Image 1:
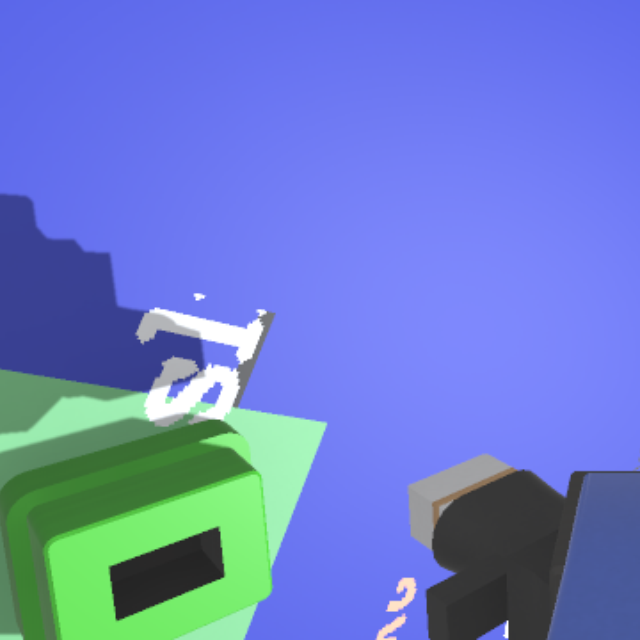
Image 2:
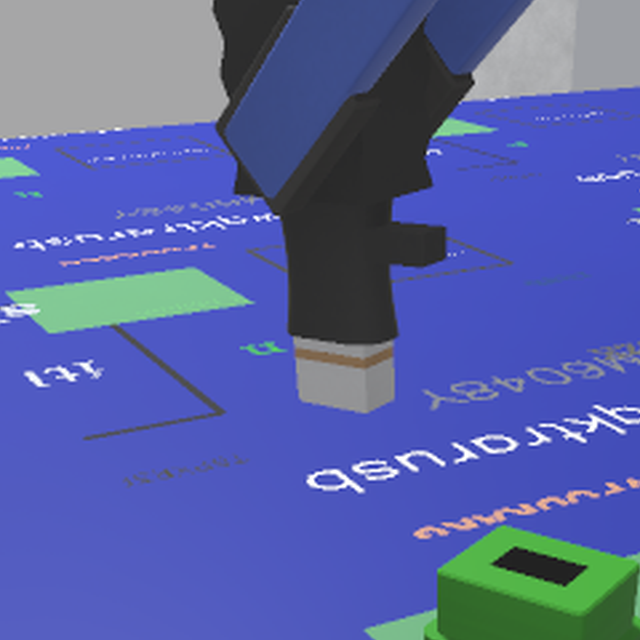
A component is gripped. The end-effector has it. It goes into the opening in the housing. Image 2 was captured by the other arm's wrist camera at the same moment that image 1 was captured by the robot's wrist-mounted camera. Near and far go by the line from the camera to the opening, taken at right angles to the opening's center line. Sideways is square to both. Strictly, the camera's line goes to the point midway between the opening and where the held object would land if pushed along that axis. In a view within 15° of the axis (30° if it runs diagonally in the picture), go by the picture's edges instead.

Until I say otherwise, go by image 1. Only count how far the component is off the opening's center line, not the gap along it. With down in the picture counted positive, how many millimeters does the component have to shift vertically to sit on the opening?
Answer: 27.9 mm

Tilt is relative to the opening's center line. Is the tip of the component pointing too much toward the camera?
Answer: Yes

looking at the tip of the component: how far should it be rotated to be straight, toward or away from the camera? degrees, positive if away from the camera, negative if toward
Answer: +2°

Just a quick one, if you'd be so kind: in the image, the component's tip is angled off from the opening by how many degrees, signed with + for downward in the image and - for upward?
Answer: +2°

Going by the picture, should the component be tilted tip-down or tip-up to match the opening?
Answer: tip-up

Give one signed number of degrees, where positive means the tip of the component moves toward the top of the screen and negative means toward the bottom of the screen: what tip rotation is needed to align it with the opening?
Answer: 2

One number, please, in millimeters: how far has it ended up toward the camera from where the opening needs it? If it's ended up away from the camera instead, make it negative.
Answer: -7.6 mm

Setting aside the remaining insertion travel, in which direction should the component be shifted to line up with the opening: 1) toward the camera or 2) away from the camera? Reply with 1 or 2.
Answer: 1
